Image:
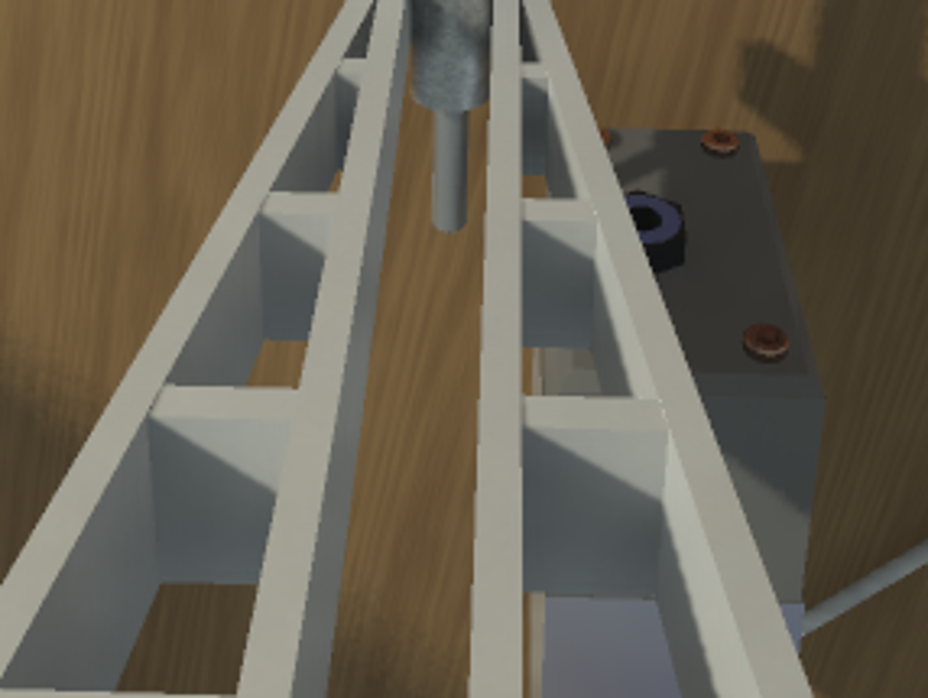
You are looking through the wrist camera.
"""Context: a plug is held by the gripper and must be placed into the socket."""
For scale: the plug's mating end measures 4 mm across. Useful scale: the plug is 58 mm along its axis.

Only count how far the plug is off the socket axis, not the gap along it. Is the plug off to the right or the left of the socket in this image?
The left

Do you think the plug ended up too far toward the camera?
Yes
